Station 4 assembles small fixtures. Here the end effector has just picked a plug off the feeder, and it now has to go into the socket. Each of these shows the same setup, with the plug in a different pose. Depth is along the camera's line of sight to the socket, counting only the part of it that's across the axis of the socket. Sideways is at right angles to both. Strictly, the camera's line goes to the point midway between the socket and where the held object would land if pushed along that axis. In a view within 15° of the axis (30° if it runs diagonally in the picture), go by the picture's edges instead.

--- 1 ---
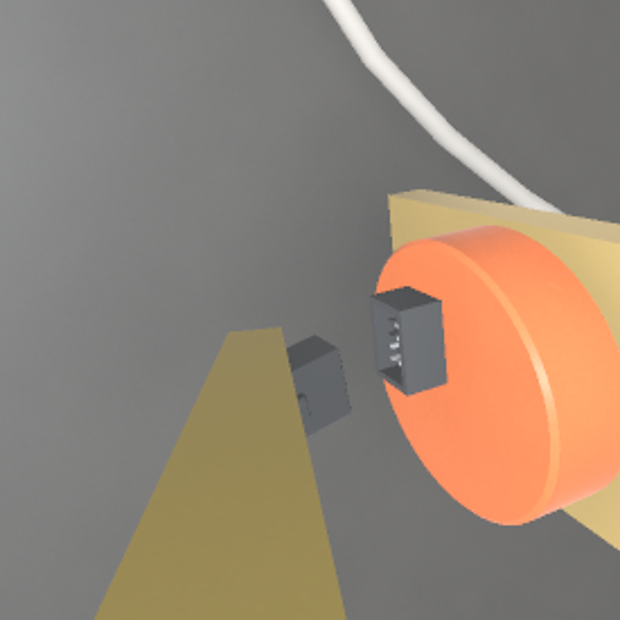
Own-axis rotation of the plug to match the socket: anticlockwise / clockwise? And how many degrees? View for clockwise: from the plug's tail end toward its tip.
2 degrees anticlockwise

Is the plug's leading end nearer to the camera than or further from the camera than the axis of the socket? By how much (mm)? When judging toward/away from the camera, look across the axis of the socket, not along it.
1.2 mm further

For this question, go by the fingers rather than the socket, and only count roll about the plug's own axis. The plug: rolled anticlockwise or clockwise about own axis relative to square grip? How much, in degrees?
0 degrees

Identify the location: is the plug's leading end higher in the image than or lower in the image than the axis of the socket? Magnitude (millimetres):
2.2 mm lower
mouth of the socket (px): x=387, y=344

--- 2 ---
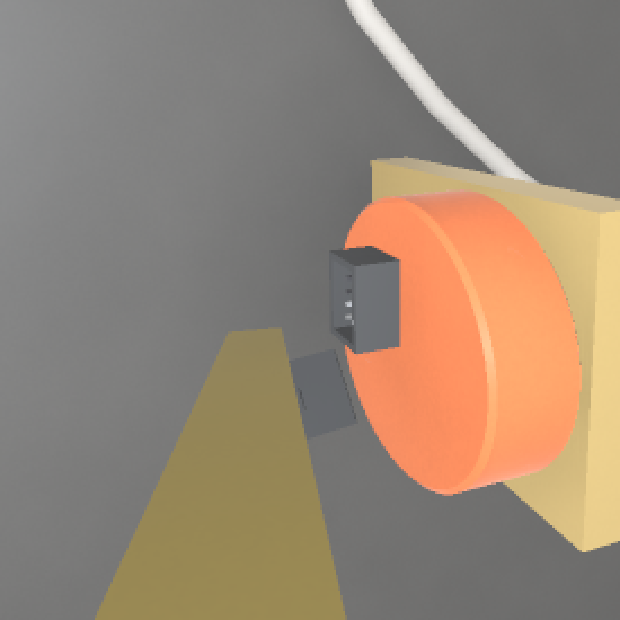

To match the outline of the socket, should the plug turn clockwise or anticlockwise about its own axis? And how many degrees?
31 degrees clockwise

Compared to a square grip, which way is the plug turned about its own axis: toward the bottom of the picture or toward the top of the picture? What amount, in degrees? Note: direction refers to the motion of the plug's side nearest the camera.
31 degrees up

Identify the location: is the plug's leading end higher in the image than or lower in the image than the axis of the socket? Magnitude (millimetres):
14.7 mm lower
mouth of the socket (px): x=342, y=301

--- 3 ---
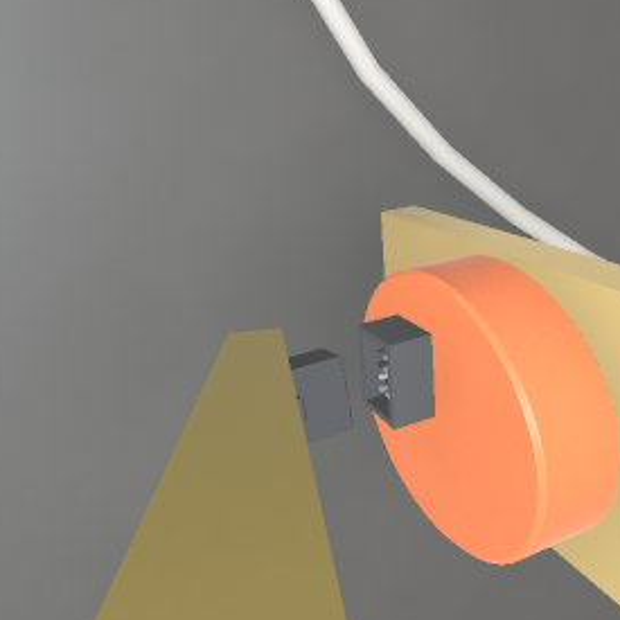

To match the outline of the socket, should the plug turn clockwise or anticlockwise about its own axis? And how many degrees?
12 degrees clockwise

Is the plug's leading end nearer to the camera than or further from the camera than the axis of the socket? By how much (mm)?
0.0 mm

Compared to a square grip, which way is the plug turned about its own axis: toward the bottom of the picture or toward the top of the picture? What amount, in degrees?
12 degrees up

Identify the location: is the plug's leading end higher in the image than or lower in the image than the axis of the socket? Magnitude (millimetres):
0.0 mm
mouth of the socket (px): x=375, y=375

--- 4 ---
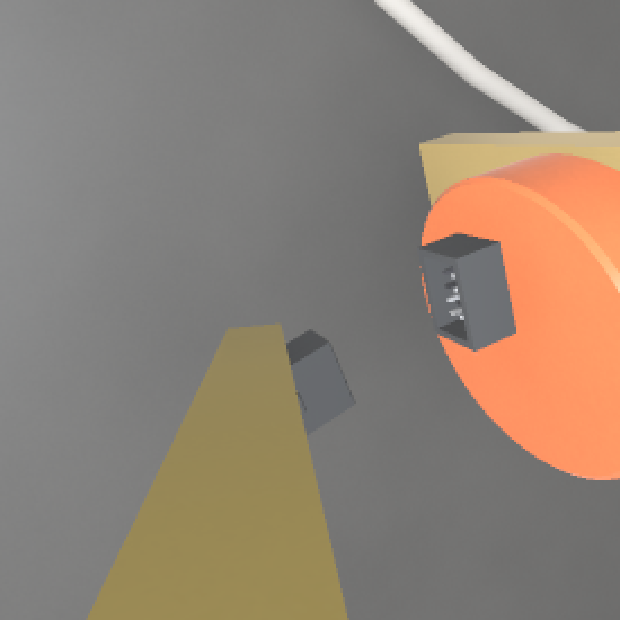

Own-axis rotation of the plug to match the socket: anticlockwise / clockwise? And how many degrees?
1 degree anticlockwise

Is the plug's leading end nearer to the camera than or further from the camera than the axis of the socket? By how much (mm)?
14.1 mm further

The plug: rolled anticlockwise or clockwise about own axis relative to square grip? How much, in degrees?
3 degrees anticlockwise

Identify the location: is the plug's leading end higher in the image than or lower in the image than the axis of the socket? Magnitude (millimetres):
3.2 mm lower
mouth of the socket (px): x=445, y=298

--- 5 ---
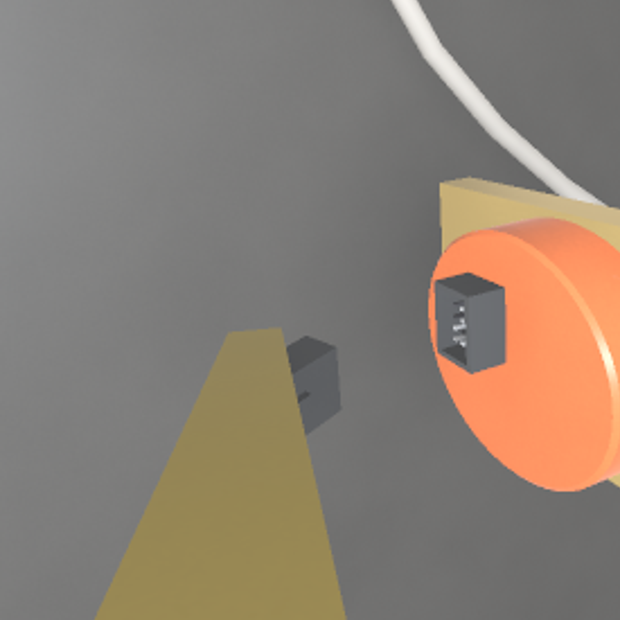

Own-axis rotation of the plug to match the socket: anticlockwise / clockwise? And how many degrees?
2 degrees anticlockwise

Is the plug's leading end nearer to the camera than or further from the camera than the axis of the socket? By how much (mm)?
0.9 mm further

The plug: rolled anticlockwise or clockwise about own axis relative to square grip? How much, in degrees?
2 degrees clockwise

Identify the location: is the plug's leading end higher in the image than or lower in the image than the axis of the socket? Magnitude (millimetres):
1.6 mm lower
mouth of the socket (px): x=452, y=326

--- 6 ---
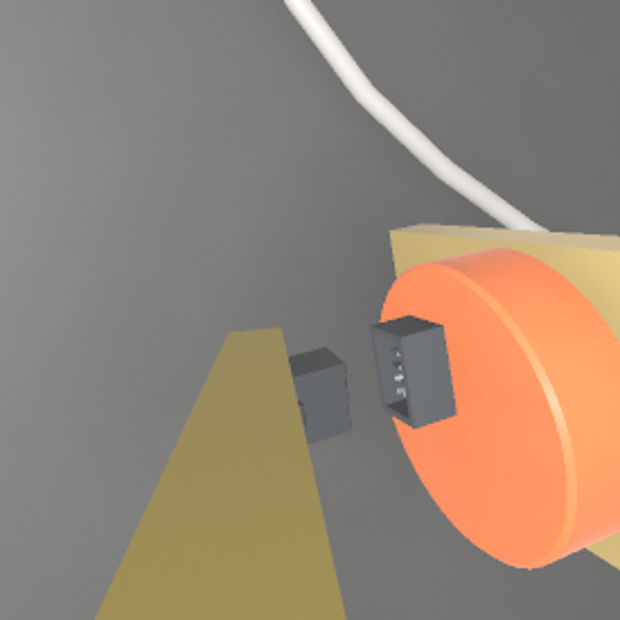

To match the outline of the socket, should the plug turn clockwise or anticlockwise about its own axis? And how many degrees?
10 degrees anticlockwise

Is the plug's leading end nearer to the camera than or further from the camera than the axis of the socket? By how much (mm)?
2.8 mm further

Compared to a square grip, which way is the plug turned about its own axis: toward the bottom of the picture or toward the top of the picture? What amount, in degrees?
0 degrees

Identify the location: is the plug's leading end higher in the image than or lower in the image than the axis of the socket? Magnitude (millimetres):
0.5 mm higher
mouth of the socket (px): x=391, y=375

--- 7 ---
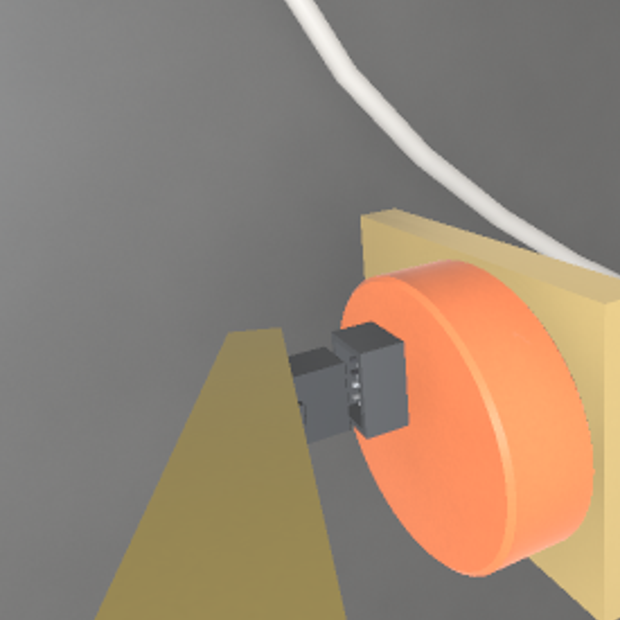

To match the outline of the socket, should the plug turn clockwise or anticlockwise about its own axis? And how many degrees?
0 degrees

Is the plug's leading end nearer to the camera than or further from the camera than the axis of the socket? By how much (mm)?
0.0 mm

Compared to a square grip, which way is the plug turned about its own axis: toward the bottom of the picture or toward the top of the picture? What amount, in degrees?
0 degrees

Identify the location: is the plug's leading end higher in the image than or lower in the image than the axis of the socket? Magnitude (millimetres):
0.0 mm
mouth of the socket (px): x=348, y=384
